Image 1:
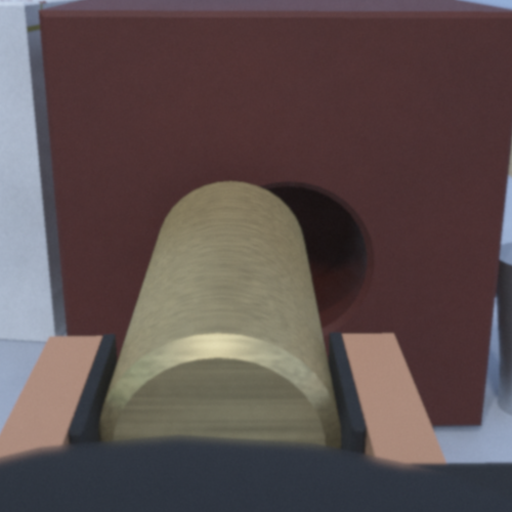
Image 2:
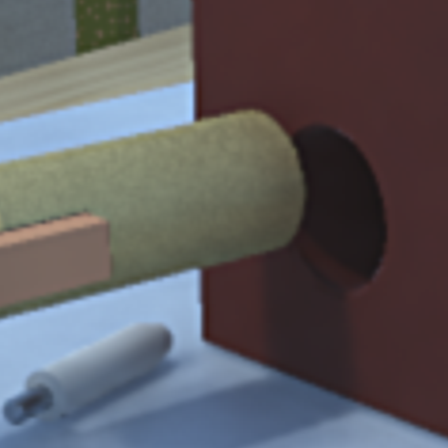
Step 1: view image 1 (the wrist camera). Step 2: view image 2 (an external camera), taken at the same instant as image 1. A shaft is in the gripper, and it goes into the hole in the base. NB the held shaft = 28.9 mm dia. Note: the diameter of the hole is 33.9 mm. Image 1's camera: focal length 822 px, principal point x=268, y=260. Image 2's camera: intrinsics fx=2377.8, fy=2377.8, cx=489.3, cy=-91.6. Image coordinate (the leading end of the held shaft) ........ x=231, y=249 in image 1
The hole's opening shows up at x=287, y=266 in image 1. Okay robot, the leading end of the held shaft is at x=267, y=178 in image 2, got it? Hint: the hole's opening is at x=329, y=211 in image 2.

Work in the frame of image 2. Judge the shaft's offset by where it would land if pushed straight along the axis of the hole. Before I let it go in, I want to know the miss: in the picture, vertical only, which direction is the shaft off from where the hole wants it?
Up

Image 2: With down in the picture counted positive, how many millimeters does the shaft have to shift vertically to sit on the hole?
10 mm

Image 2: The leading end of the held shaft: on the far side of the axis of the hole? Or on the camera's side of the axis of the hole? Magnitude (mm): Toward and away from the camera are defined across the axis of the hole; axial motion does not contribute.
Far side, 9 mm

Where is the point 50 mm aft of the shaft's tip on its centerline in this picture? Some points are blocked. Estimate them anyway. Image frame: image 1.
x=224, y=366

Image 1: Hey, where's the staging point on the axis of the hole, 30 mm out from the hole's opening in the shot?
x=296, y=325

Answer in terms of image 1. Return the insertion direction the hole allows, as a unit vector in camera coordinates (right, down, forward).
[-0.03, -0.34, 0.94]

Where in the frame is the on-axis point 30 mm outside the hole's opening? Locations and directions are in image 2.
x=210, y=241

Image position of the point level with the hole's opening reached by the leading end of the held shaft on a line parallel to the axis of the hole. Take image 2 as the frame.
x=293, y=172

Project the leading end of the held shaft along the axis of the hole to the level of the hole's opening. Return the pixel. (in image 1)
x=231, y=238

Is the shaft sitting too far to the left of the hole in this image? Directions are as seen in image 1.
Yes

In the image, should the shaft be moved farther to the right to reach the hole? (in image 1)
Yes
